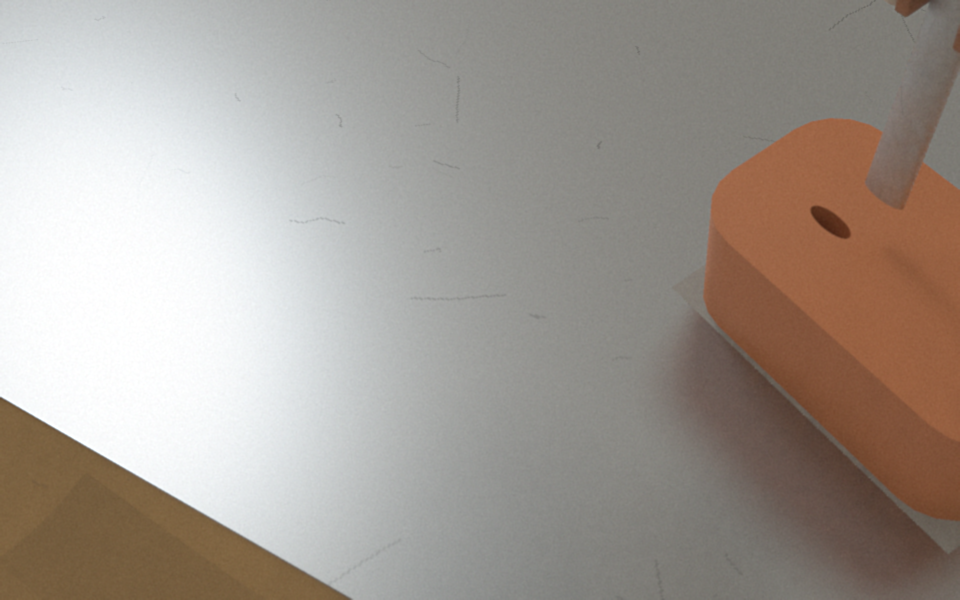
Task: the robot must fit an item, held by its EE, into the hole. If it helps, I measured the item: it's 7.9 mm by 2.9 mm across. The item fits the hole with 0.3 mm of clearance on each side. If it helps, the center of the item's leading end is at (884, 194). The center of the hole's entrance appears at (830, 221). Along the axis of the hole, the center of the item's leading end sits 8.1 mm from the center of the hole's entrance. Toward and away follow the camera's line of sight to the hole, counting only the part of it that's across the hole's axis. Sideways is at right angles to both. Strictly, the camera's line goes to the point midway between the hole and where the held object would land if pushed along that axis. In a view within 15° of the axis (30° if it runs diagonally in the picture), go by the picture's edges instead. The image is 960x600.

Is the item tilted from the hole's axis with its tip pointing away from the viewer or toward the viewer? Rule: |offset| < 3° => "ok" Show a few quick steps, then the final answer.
If it were straight, the item would be seen about 40° from end-on
It's seen about 49° from end-on
Its rear end leans 49 - 40 = 9° away from the viewer, so its tip points toward the viewer
So: Toward

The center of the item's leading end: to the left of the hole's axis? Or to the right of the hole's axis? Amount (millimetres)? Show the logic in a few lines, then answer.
Tip at (884, 194), hole at (830, 221)
Gap along the axis ≈ 8.1 mm
Pushed straight in, it lands at (875, 225)
Its miss has a component of 45.0 px to the right
Scale that way ≈ 6.34 px/mm
Offset = 45.0 / 6.34 = 7.1 mm
So: Right, 7.1 mm

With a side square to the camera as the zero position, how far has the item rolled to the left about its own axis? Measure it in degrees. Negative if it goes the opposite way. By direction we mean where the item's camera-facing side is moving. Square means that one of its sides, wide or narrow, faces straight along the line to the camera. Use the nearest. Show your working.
Across its tip, its midline runs from (866, 180) to (902, 208)
Square to the camera, that would run from (860, 186) to (908, 202)
So it's rolled about 30° to the left
So: 30
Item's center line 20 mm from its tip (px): (921, 96)
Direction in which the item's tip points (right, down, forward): [-0.02, 0.65, 0.76]
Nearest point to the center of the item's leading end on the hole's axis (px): (837, 190)
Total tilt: 9°
